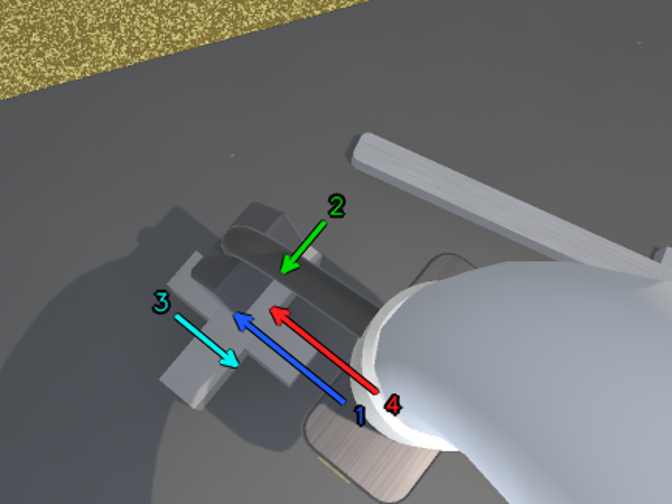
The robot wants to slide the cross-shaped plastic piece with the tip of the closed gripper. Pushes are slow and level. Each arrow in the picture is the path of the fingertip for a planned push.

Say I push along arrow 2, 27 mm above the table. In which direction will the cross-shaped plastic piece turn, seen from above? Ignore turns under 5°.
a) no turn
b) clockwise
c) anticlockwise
a
